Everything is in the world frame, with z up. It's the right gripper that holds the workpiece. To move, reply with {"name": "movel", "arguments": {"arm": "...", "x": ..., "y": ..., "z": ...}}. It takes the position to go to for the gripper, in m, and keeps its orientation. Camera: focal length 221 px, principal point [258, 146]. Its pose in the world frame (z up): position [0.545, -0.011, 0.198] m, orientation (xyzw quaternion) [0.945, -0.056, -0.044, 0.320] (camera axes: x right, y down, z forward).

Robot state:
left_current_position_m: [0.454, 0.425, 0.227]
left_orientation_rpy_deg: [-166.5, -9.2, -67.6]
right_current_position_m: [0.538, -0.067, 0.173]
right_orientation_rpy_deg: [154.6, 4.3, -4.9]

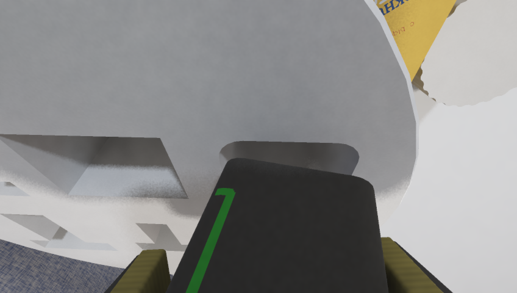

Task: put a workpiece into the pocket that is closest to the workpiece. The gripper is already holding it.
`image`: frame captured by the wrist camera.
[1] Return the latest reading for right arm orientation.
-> [154.6, 4.3, -4.9]
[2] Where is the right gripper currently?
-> [0.538, -0.067, 0.173]
